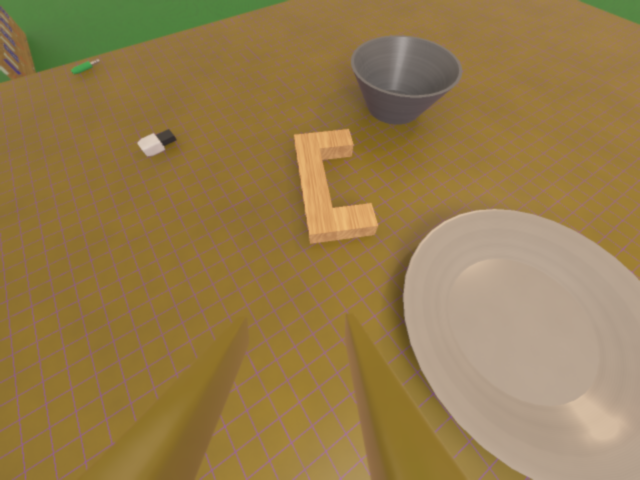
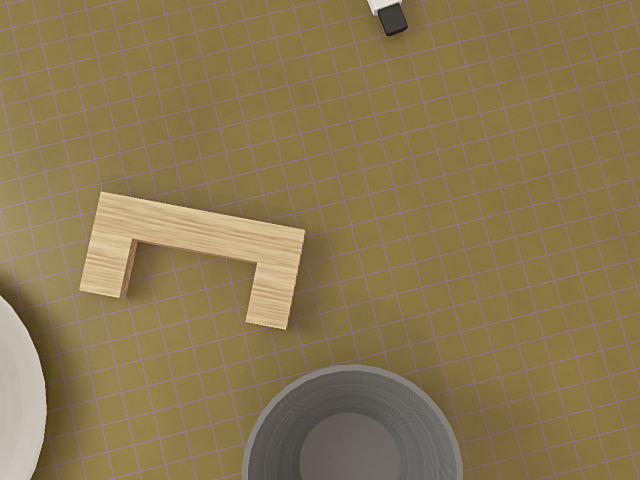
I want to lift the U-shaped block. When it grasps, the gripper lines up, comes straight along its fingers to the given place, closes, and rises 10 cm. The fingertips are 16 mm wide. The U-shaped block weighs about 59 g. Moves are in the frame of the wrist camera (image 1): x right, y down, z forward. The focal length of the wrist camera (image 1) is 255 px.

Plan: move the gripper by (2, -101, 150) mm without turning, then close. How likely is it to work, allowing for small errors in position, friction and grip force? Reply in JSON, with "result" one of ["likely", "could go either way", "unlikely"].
{"result": "likely"}
